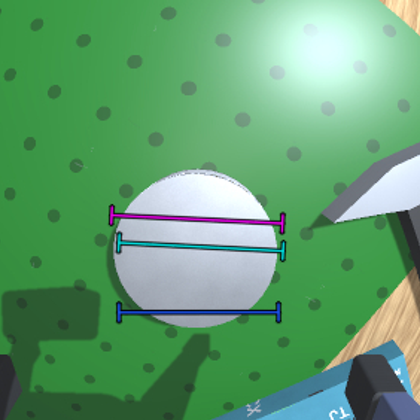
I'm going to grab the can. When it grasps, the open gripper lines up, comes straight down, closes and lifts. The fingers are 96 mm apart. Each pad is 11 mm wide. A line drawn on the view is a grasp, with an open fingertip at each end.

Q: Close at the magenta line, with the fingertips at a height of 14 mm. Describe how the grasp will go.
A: It's held firmly, and lifts cleanly.
